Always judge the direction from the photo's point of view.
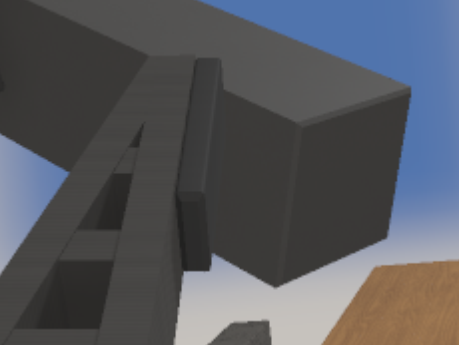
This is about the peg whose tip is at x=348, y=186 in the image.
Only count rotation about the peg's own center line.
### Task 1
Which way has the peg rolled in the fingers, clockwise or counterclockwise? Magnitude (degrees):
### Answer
counterclockwise, 2°
